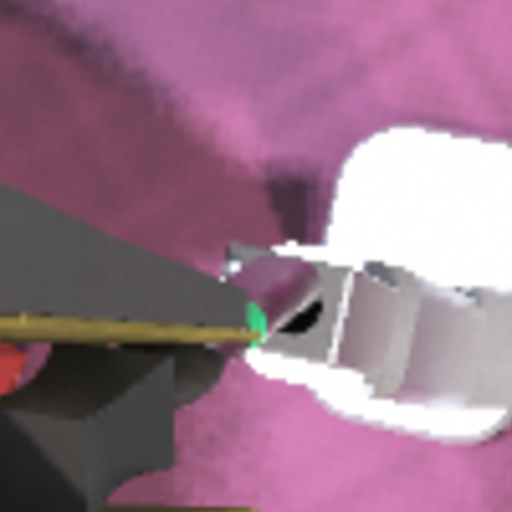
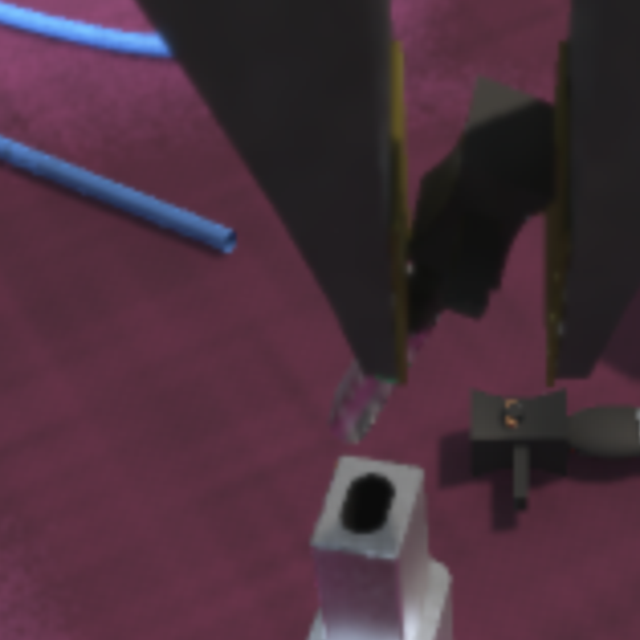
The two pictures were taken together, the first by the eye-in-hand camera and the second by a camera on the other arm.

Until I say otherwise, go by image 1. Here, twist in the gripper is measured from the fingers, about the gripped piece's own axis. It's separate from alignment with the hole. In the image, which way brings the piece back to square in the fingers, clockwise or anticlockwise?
anticlockwise
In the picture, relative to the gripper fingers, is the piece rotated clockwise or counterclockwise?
It's rotated clockwise.
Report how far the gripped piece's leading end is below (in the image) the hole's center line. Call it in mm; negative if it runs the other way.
-2.1
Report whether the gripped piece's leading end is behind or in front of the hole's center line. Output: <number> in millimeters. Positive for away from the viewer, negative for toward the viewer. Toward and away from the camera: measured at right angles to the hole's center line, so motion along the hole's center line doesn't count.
-2.6
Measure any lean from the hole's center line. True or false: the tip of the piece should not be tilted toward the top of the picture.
True
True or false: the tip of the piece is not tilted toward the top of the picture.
False
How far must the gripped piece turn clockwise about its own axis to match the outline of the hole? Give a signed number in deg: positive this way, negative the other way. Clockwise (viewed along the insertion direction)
5
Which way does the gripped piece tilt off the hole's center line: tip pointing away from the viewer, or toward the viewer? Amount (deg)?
1° toward
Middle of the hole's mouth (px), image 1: (279, 303)
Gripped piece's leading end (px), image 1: (284, 278)
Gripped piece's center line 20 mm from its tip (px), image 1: (176, 358)
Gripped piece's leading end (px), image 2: (349, 414)
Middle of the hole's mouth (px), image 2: (367, 503)
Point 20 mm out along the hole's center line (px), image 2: (352, 364)
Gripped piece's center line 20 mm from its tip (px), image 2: (420, 297)
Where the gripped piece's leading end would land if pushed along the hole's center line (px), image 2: (356, 478)
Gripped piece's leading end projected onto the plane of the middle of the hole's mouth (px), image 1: (315, 289)
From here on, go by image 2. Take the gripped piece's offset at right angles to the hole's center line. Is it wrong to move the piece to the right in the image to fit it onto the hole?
No
